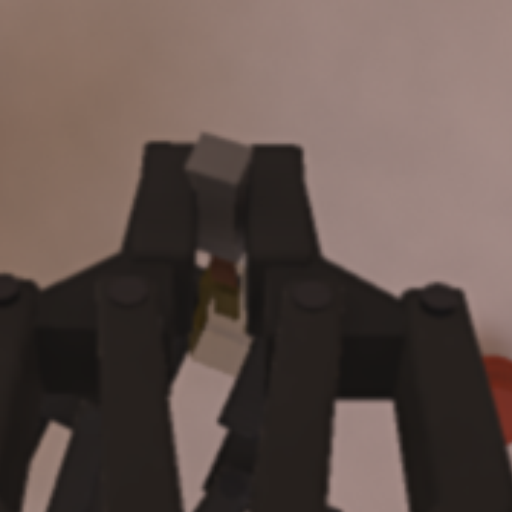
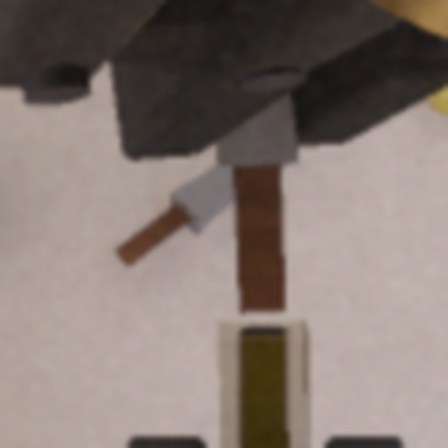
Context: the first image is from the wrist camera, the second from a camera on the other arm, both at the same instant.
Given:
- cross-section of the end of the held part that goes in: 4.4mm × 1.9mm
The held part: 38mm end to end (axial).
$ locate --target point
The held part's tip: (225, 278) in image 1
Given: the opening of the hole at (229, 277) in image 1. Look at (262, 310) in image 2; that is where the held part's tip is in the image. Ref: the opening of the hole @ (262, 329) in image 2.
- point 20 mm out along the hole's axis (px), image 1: (231, 218)
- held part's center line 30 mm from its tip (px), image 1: (220, 187)
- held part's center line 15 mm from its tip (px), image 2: (256, 149)
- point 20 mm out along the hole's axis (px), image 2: (260, 115)
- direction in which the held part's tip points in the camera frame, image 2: [0.03, 0.95, 0.30]
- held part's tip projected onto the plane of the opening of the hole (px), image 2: (262, 334)
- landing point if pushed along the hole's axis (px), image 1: (225, 284)
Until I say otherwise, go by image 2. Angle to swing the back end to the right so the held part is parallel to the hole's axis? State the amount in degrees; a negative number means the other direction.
+1
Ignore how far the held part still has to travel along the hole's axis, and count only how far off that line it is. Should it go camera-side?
No.
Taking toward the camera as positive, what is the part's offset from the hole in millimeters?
1.5 mm
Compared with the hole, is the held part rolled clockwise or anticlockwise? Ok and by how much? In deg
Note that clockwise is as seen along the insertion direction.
Unclear from this view: somewhere between 12° clockwise and 15° anticlockwise. I'd look again from closer, or from another side.
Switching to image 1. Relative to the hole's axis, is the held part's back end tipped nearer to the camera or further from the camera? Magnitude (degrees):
nearer, 1°
